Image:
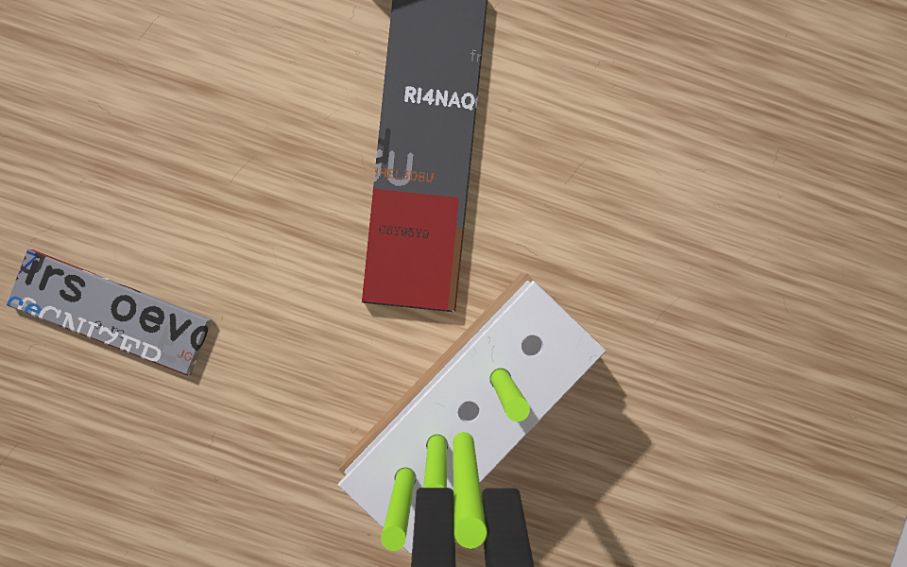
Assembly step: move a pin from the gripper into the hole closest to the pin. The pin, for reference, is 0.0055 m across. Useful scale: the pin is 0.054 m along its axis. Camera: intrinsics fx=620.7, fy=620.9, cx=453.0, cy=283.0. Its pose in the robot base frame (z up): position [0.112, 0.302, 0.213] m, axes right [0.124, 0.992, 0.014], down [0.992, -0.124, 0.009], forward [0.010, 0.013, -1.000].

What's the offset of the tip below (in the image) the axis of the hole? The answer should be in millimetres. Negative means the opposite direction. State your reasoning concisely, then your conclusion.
Tip at (463, 442), hole at (468, 412)
Gap along the axis ≈ 19.8 mm
Pushed straight in, it lands at (461, 424)
Its miss has a component of 12.4 px down in the image
Scale that way ≈ 3.43 px/mm
Offset = 12.4 / 3.43 = 3.6 mm
=> 3.6

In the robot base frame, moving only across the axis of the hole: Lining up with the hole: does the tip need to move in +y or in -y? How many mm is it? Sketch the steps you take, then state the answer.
Move right ≈ 2.2 mm, along [0.12, 0.99, 0.00]
Move down in the image ≈ -3.6 mm, along [0.99, -0.12, 0.00]
y: 2.2 × 0.99 + -3.6 × -0.12 = 2.6 mm
=> 2.6 mm +y

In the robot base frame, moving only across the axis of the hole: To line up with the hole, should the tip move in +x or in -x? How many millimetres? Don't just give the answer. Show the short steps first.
Move right ≈ 2.2 mm, along [0.12, 0.99, 0.00]
Move down in the image ≈ -3.6 mm, along [0.99, -0.12, 0.00]
x: 2.2 × 0.12 + -3.6 × 0.99 = -3.3 mm
=> 3.3 mm -x

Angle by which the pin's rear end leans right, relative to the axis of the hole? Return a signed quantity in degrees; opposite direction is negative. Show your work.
Tip at (463, 442)
50 mm back along its center line: (469, 523)
If it were straight, that would be at (471, 516)
The difference has a component of 2.1 px left
At about 5.6 px/mm, that's 2.1 / 5.6 = 0.4 mm
Its rear end leans asin(0.4 / 50) = 0° that way
=> 0

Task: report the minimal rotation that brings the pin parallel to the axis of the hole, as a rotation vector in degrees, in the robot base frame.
[-1, -1, 0]

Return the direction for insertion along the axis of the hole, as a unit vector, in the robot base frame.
[0.00, 0.00, -1.00]

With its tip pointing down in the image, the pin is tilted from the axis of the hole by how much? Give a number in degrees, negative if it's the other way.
-1

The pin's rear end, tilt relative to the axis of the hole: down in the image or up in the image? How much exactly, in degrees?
1° down

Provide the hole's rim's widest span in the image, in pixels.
22

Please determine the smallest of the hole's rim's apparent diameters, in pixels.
22

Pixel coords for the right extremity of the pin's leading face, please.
(474, 442)

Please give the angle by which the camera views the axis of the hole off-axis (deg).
12

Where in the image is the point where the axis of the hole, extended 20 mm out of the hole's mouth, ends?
(471, 428)

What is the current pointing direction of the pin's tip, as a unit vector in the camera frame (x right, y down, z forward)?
[-0.01, -0.03, 1.00]
